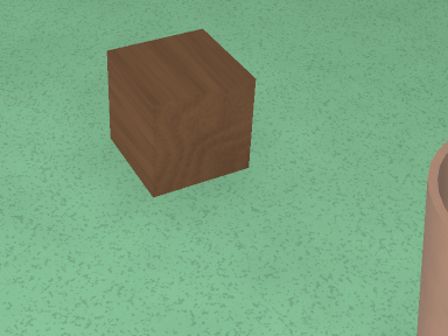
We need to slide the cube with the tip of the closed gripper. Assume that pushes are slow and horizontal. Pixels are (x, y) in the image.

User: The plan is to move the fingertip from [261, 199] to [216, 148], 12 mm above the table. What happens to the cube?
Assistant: It slides, and turns counterclockwise by about 15° (seen from above).
